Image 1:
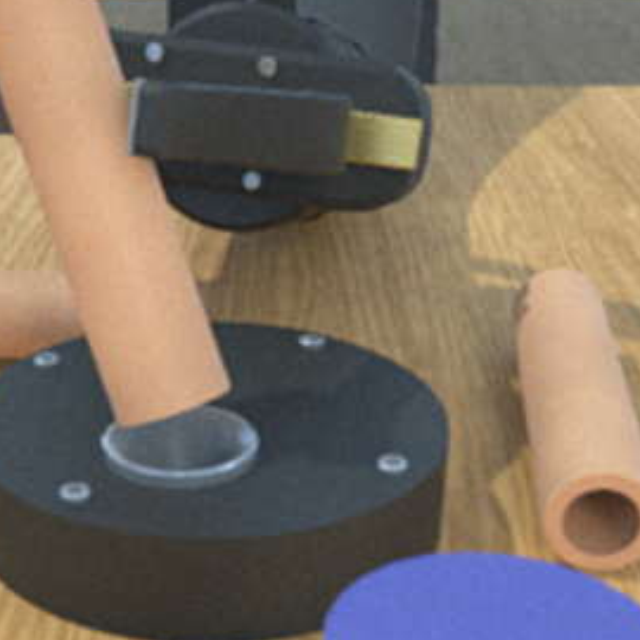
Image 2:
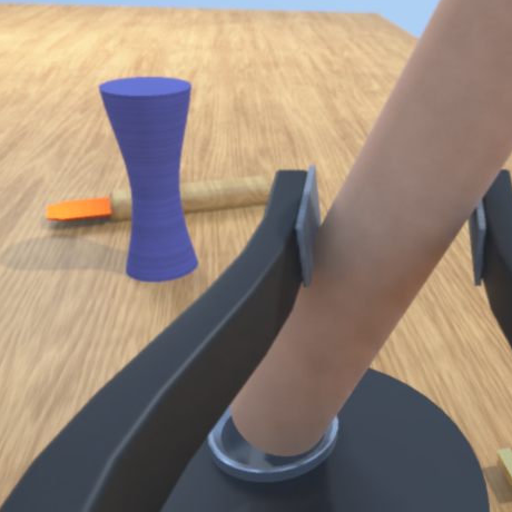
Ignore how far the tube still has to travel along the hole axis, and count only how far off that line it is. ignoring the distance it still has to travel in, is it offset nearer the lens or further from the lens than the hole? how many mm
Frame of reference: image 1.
further from the lens, 3 mm
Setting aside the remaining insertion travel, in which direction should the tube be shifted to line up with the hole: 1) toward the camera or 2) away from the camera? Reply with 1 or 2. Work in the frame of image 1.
1
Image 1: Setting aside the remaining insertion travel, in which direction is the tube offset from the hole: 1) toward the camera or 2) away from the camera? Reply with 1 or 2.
2
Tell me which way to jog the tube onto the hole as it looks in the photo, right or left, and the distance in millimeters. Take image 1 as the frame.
Right, 1 millimeter
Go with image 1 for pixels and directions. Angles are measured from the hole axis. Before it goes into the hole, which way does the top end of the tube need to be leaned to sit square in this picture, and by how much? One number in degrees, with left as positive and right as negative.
-19°
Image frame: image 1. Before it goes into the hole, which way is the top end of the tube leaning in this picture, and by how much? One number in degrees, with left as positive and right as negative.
19°
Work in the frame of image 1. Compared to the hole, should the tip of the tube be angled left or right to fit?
Left.
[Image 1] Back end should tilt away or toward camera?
toward
